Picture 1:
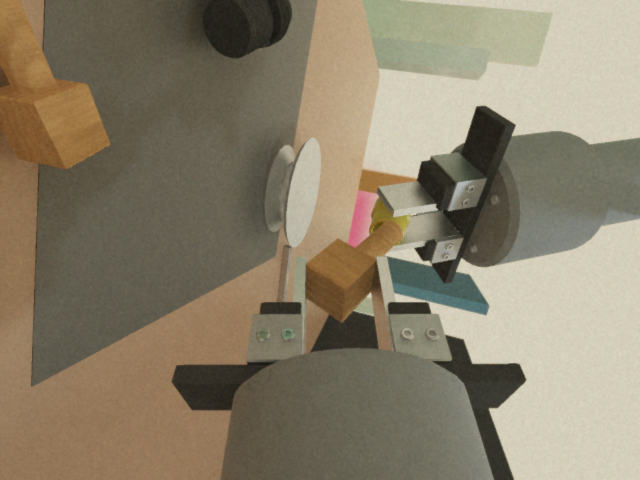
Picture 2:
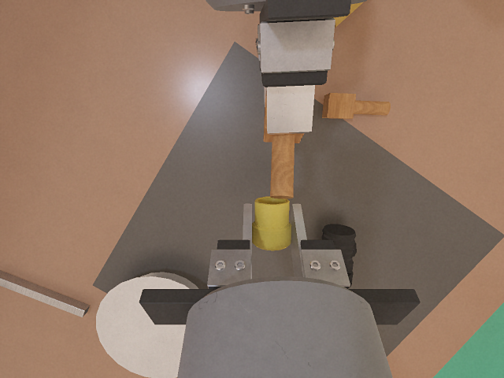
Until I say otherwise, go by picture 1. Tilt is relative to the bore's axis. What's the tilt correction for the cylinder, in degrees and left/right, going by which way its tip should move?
22° left
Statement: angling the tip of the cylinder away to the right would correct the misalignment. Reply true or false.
false
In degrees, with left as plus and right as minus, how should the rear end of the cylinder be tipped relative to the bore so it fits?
-22°
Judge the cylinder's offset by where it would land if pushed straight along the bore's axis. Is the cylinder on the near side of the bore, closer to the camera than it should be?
Yes
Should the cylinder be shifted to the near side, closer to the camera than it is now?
No
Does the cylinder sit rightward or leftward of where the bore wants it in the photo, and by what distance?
Rightward, 2.8 mm
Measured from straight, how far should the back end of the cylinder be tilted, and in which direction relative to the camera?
2°, away from the camera
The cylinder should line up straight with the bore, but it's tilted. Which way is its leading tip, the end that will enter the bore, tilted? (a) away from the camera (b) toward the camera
a
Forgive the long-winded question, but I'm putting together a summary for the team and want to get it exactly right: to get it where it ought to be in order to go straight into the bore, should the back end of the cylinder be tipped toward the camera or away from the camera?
Away
